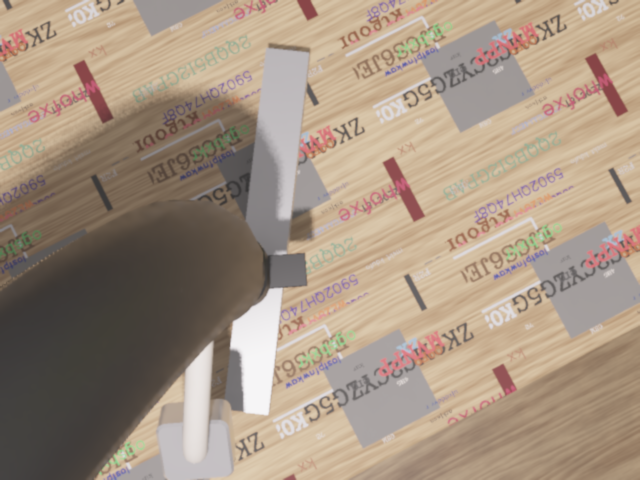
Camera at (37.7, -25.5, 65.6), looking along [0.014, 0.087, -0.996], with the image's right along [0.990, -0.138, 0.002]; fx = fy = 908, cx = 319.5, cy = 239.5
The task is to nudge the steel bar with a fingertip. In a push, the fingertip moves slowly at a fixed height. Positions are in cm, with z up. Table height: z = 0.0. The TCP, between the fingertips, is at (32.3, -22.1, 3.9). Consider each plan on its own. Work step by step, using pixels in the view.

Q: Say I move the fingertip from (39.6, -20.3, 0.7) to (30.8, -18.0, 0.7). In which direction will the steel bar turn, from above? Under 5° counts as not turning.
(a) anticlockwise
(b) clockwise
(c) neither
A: Center of mass: (268, 230)
Path: (335, 245) to (208, 230)
Looking along the push, its line passes 0.5 cm left of the center of mass.
Pushing on the left turns it clockwise.
Answer: b

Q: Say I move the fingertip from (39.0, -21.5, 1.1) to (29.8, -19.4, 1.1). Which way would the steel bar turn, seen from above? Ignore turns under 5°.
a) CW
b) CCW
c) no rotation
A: Center of mass: (268, 230)
Path: (328, 261) to (195, 250)
Looking along the push, its line passes 1.9 cm left of the center of mass.
Pushing on the left turns it clockwise.
Answer: a

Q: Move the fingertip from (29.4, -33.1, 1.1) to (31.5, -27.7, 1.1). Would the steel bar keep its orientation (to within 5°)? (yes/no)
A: Center of mass: (268, 230)
Path: (215, 445) to (235, 364)
The line of the push goes through the center of mass.
That leaves almost no lever to turn it.
Answer: yes

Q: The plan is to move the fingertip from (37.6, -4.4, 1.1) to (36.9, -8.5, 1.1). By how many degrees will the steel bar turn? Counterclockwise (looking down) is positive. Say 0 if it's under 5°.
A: Center of mass: (268, 230)
Path: (276, 32) to (274, 89)
The line of the push goes through the center of mass.
That leaves almost no lever to turn it.
Answer: 0
